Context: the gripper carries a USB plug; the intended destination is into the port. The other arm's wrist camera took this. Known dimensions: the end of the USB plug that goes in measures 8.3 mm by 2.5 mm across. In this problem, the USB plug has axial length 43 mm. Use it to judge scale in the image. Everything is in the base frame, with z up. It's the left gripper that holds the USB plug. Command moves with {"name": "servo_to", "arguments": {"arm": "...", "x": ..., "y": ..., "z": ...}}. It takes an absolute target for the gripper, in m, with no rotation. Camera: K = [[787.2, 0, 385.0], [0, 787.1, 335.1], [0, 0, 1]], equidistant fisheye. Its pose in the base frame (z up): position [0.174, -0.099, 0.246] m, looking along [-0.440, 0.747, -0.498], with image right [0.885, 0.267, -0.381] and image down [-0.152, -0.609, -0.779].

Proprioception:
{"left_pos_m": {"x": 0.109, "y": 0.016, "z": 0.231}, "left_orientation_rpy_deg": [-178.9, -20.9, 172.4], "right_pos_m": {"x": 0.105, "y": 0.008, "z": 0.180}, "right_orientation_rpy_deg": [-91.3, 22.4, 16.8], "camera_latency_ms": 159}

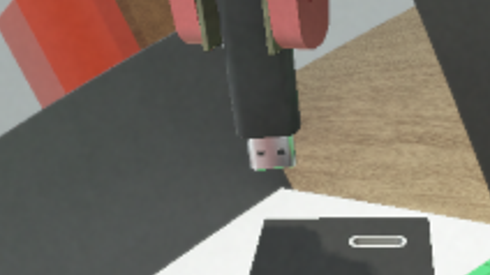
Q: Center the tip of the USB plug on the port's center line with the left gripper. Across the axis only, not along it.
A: {"name": "servo_to", "arguments": {"arm": "left", "x": 0.128, "y": 0.013, "z": 0.223}}
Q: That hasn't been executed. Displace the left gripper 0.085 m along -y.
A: {"name": "servo_to", "arguments": {"arm": "left", "x": 0.109, "y": -0.069, "z": 0.231}}
